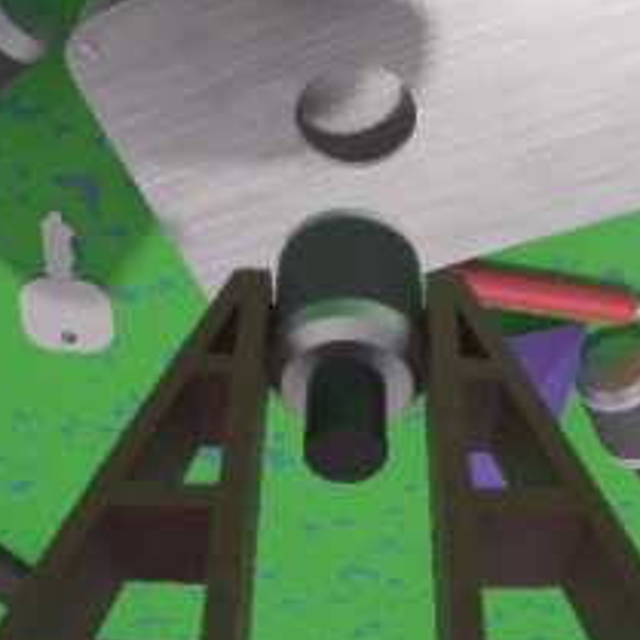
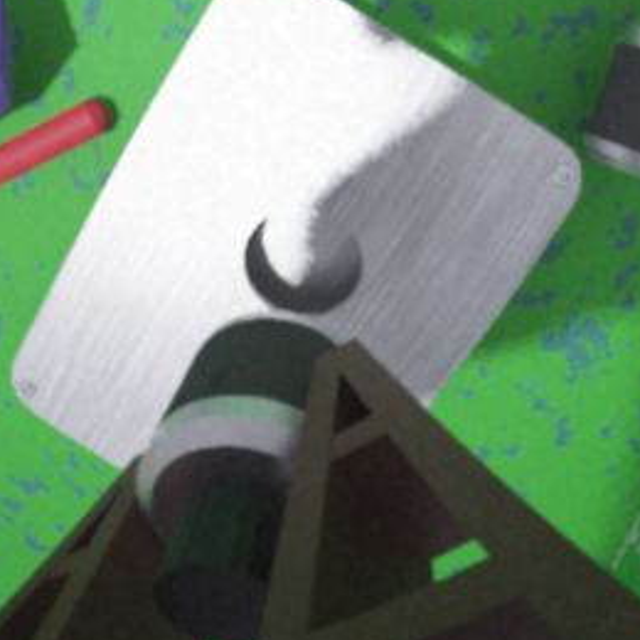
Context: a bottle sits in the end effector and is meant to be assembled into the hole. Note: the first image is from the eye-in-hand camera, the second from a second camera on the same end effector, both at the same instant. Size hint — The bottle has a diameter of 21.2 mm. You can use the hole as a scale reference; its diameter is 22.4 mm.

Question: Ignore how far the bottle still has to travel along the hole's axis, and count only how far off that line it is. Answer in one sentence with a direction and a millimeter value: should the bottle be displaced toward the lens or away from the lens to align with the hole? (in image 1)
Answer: It should be displaced 0.8 mm away from the lens.
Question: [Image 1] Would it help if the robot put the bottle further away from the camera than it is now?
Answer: Yes
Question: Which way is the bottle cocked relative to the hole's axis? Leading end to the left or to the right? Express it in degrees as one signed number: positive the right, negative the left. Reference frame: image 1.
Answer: 0.0
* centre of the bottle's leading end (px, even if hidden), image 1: (349, 257)
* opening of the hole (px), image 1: (355, 117)
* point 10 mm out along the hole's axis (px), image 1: (354, 146)
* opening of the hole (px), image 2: (302, 264)
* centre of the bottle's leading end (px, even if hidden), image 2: (278, 378)
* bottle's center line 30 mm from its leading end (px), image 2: (238, 532)
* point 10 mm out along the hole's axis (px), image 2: (296, 283)
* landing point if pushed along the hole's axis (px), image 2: (307, 266)
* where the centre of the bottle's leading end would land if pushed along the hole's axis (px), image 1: (352, 113)
